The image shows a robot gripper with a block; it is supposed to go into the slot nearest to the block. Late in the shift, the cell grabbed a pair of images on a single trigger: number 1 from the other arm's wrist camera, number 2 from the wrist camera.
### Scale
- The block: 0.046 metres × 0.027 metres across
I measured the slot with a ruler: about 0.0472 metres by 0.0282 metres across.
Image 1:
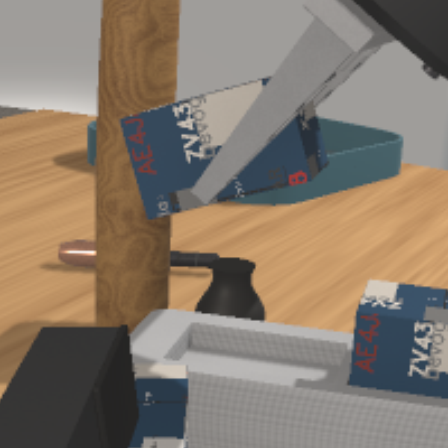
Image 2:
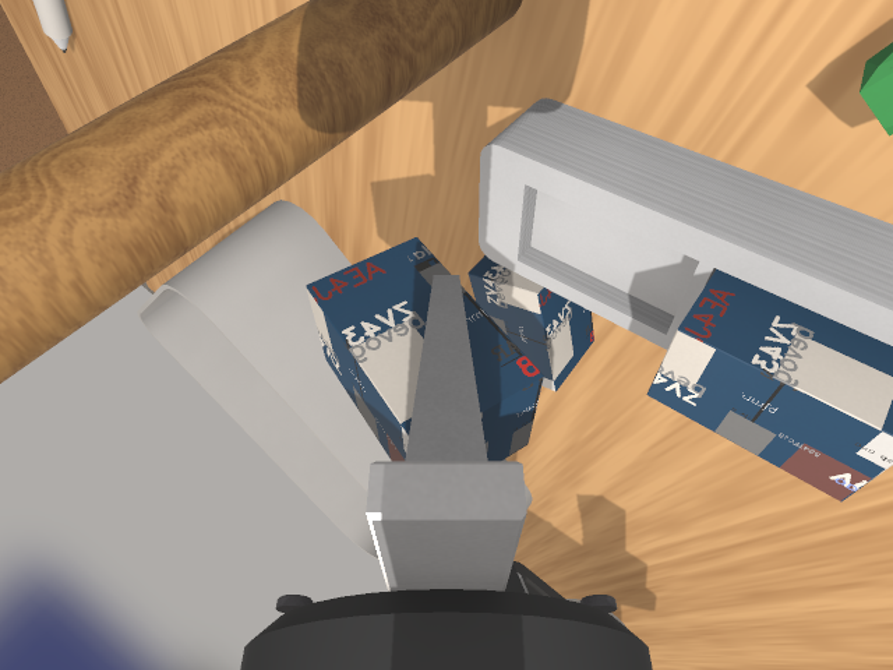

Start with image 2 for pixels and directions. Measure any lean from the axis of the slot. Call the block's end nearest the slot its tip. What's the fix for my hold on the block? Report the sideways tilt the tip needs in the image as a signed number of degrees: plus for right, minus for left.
-19°
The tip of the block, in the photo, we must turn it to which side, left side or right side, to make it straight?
left
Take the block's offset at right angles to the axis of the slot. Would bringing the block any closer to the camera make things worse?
Yes
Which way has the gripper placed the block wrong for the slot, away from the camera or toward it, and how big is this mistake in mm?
Toward the camera, 3 mm.
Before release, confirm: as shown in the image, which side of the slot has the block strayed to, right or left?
Left
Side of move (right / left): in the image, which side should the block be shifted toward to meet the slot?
Right
